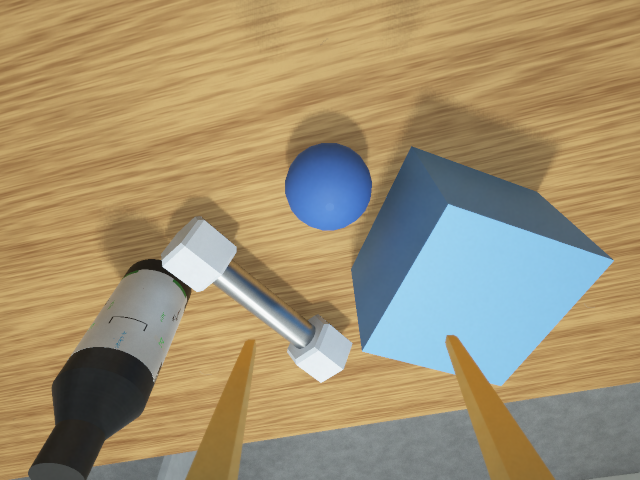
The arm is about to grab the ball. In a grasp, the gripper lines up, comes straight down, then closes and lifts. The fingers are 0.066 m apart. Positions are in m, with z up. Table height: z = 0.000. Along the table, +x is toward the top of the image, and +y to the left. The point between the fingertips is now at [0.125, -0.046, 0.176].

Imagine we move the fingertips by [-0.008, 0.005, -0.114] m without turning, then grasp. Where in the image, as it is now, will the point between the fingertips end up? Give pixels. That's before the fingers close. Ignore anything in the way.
[327, 209]

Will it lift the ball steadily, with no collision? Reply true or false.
false

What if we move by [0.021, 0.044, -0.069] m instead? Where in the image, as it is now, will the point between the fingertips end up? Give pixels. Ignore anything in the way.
[246, 198]

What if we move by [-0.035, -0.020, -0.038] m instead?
[383, 333]
